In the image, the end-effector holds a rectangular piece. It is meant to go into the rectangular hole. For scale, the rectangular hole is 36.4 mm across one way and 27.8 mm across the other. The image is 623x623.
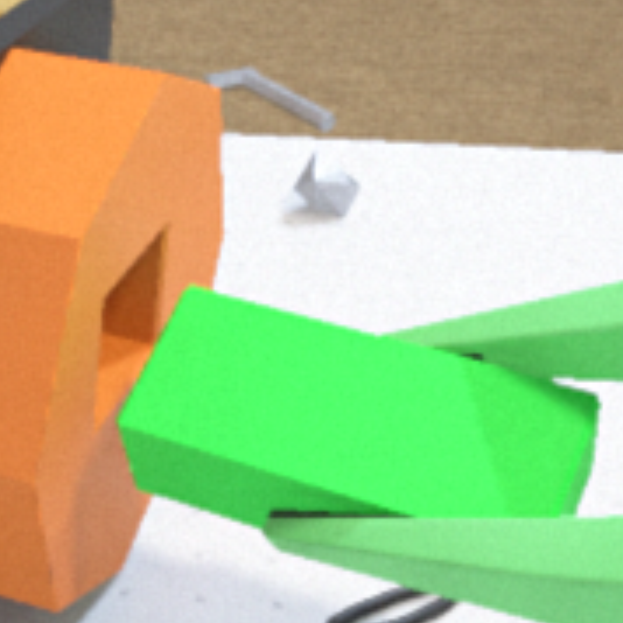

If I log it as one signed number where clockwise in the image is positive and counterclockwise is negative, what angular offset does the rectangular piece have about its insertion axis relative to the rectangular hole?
-29°

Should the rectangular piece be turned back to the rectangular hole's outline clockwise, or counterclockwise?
clockwise

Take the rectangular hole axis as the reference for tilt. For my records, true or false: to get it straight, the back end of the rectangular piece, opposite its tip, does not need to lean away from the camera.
False

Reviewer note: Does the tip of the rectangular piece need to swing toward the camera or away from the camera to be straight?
The tip needs to swing 5° toward the camera.

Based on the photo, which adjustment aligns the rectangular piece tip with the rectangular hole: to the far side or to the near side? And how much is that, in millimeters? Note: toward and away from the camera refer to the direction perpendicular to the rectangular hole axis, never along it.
Unclear from this view: probably between 1.0 mm to the far side and 12.0 mm to the far side. A closer look or another angle would help.

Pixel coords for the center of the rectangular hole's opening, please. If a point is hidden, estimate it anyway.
[132, 324]

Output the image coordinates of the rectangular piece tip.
[157, 386]

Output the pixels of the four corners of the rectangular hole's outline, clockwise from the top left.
[168, 225], [157, 345], [95, 429], [104, 301]

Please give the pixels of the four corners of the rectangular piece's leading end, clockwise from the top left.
[182, 291], [196, 355], [133, 479], [115, 419]

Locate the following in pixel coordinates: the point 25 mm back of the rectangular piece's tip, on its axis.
[282, 423]

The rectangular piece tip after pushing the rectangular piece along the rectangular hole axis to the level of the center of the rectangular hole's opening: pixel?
[111, 375]

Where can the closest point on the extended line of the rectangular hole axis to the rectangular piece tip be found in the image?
[177, 335]
